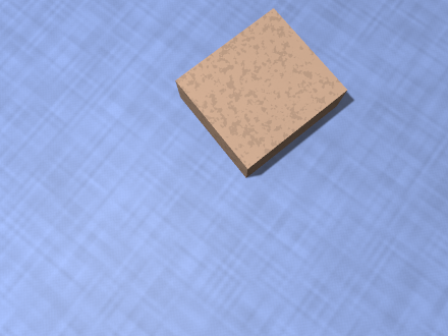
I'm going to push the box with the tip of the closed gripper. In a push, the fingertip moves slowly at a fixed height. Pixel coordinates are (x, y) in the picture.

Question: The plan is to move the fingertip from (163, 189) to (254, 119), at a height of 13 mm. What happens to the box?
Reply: It slides, and turns counterclockwise by about 20° (seen from above).
